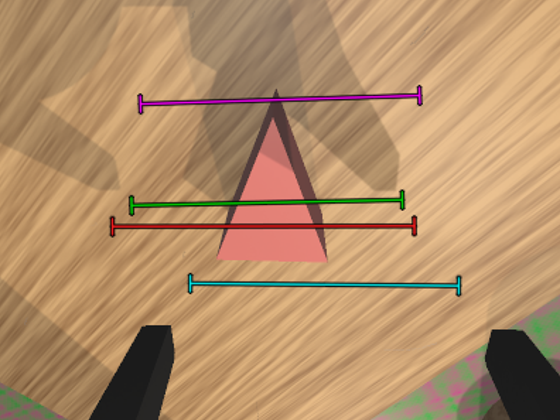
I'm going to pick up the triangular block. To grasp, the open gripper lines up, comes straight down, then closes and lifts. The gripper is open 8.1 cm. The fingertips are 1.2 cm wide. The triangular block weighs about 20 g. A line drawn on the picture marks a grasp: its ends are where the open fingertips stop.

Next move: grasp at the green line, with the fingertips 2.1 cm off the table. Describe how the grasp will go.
It's held firmly, and lifts cleanly.
